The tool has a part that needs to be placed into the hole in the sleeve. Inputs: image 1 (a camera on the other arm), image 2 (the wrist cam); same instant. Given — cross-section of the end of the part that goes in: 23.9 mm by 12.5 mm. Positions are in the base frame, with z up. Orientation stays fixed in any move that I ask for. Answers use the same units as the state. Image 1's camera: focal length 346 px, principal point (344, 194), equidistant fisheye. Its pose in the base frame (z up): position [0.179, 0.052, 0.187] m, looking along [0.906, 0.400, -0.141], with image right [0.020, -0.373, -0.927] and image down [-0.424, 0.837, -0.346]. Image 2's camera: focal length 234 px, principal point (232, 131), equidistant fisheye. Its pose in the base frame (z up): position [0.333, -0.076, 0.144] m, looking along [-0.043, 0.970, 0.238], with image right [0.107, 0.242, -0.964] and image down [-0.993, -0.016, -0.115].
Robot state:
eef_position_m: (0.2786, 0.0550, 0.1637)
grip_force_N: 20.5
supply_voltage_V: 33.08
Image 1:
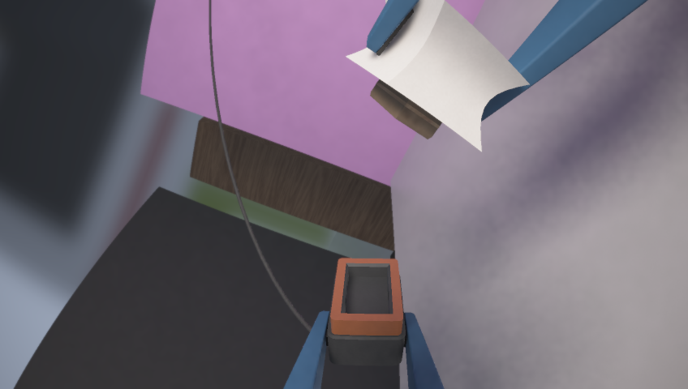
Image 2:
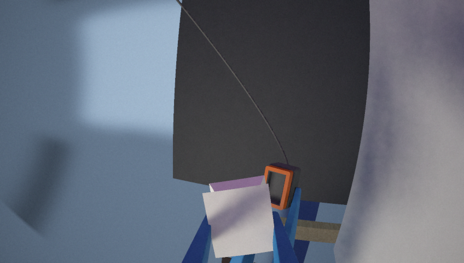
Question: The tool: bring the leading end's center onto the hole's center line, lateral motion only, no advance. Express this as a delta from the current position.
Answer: (-0.0007, 0.0033, 0.0076)
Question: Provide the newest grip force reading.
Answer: 20.5 N
